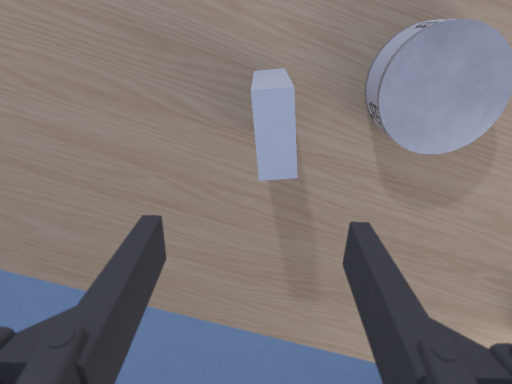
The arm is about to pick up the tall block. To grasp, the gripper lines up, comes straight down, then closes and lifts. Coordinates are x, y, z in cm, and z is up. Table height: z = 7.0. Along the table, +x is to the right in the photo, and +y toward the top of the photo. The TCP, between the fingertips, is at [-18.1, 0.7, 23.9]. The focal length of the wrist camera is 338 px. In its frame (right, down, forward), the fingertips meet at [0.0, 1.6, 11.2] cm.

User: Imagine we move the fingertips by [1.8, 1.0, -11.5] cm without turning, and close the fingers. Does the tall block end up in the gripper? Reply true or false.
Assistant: true

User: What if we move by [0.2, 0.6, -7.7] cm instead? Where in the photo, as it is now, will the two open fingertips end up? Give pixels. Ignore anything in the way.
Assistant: [204, 145] and [318, 149]

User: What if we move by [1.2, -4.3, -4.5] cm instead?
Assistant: [222, 259] and [340, 263]

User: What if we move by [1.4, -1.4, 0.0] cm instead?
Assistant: [208, 271] and [381, 277]
